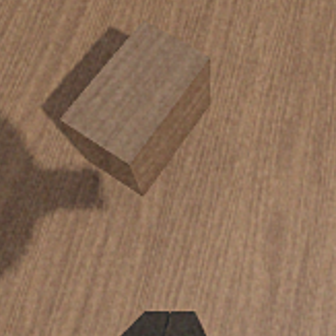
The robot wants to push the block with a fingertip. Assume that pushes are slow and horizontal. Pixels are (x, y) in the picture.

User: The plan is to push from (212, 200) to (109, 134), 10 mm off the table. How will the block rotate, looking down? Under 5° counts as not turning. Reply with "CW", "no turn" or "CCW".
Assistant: CW

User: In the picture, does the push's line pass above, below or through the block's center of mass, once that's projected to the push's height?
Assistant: Below it

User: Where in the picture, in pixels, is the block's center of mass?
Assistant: (143, 111)

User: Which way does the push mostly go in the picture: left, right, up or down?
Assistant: left
